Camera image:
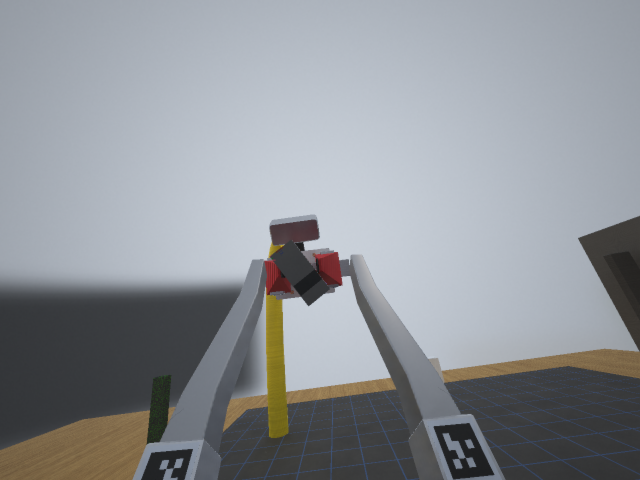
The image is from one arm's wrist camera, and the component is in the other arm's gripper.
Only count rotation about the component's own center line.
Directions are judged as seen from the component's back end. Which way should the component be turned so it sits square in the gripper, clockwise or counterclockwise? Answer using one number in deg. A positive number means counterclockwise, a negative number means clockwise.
31
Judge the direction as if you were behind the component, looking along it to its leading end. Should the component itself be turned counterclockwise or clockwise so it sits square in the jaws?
Counterclockwise
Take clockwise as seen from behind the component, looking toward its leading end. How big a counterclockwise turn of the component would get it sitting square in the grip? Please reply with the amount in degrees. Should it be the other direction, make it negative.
31
